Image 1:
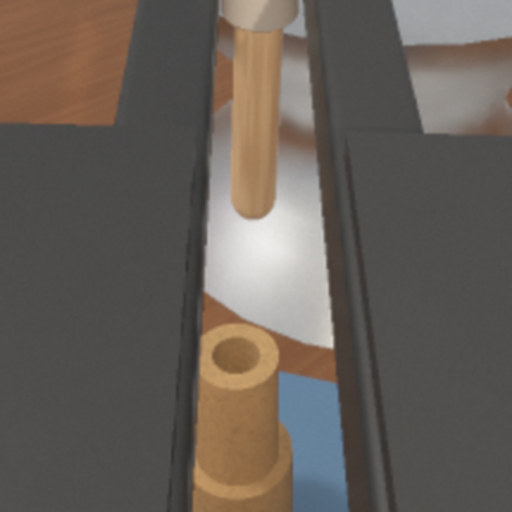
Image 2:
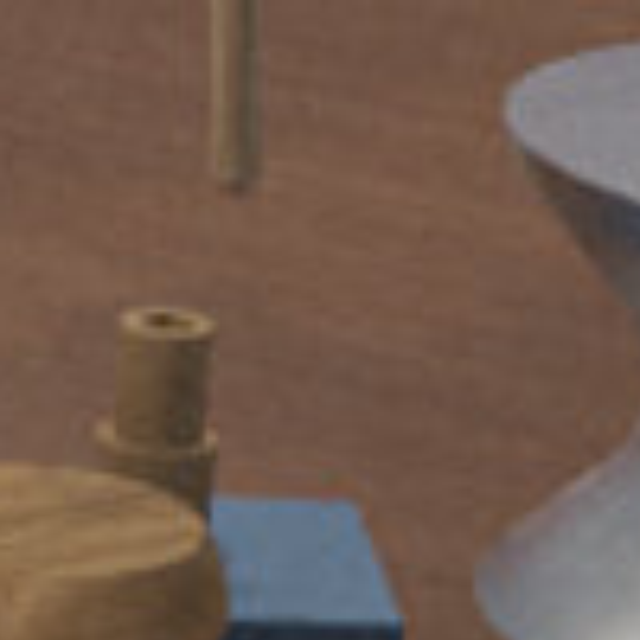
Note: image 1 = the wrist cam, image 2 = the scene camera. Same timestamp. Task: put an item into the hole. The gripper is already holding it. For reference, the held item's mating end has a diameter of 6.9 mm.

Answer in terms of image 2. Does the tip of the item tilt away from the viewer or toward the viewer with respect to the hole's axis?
Away

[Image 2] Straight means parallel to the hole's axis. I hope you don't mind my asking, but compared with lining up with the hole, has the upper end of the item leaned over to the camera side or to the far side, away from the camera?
Camera side

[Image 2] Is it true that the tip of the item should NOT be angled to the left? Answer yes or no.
no

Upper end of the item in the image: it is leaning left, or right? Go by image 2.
left
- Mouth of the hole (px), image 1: (236, 355)
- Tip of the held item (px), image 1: (252, 213)
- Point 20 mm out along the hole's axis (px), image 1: (234, 232)
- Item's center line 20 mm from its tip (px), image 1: (256, 100)
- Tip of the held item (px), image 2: (237, 194)
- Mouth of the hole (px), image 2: (168, 322)
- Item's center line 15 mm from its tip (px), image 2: (236, 83)
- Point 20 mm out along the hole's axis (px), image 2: (182, 175)
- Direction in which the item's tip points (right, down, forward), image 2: [0.05, 0.83, 0.56]
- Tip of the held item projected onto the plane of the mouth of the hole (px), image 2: (223, 326)
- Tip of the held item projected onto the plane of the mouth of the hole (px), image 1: (253, 319)

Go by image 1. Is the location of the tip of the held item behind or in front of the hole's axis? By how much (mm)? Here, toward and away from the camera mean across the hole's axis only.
7.1 mm behind

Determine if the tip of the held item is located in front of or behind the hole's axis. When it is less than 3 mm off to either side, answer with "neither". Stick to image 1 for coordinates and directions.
Behind
